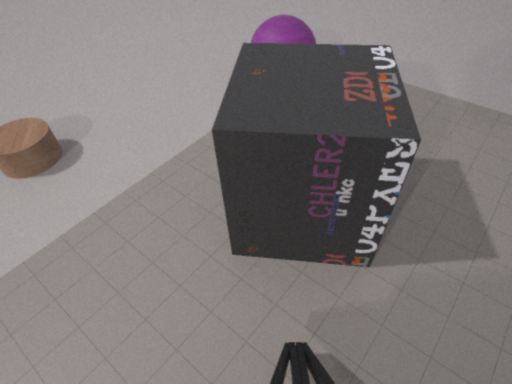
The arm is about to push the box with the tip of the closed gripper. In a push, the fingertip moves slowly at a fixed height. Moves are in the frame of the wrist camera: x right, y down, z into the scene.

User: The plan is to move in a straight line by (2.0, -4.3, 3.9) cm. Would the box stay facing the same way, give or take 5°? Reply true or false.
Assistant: false

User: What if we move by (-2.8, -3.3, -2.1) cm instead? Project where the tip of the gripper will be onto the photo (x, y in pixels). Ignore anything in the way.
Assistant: (215, 275)
